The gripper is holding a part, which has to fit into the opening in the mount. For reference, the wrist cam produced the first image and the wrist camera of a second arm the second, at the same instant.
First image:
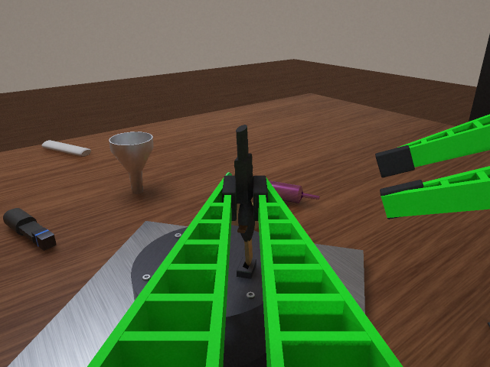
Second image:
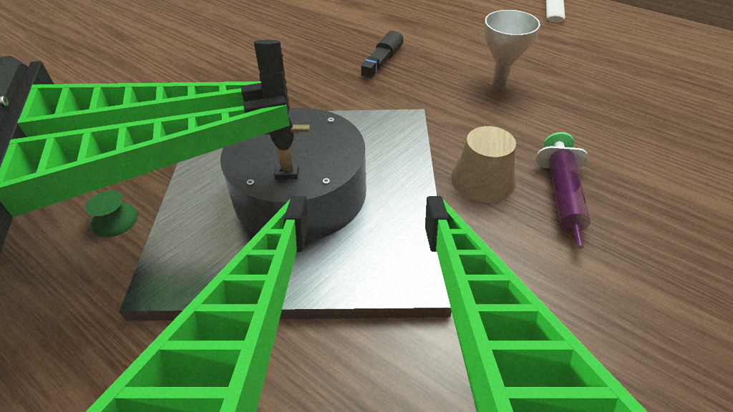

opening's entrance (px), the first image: (246, 264)
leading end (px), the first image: (249, 263)
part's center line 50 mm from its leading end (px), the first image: (244, 178)
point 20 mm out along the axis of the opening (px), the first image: (246, 232)
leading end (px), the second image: (287, 170)
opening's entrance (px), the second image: (286, 169)
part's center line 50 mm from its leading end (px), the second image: (274, 91)
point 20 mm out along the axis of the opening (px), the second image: (281, 141)
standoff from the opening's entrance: 0 mm
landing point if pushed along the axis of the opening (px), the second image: (287, 170)
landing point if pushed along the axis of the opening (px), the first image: (249, 263)

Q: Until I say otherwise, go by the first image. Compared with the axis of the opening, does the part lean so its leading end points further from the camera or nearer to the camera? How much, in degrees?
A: nearer, 1.0°

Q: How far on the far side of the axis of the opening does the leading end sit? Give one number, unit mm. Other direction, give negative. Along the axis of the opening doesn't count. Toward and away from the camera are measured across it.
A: 1

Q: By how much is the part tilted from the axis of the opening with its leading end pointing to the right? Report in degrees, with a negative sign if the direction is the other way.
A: 2.8

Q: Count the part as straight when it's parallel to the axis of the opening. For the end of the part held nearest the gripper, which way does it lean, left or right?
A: left
